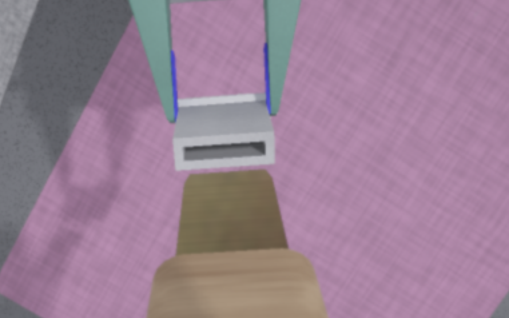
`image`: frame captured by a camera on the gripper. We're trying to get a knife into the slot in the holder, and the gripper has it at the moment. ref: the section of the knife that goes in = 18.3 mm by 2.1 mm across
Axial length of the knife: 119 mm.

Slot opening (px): (224, 151)
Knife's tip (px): (227, 173)
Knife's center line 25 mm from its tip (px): (229, 215)
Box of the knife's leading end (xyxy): [189, 168, 265, 178]
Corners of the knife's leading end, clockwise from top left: (189, 174), (265, 168), (265, 173), (189, 178)
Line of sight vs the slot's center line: 16°
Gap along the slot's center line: 17.6 mm
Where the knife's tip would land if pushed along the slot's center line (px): (226, 150)
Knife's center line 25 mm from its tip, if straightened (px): (229, 215)
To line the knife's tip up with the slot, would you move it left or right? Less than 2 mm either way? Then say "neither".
neither
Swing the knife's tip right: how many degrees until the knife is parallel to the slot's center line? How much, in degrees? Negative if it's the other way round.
0
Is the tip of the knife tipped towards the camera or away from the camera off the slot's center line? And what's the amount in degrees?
0°
